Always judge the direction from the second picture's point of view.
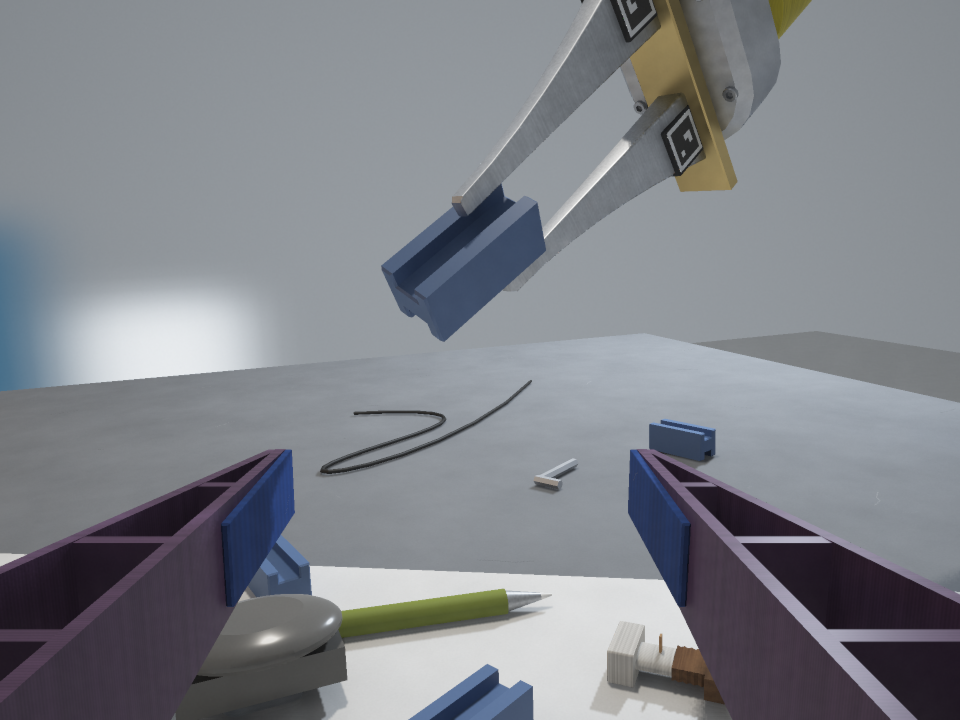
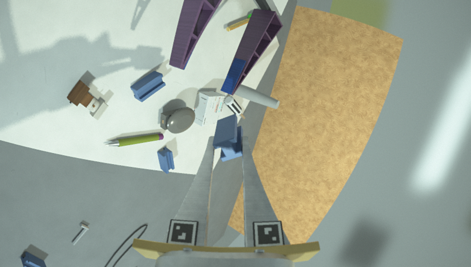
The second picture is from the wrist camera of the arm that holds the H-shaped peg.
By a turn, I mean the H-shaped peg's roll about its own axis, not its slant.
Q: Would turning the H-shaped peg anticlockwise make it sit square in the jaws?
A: No
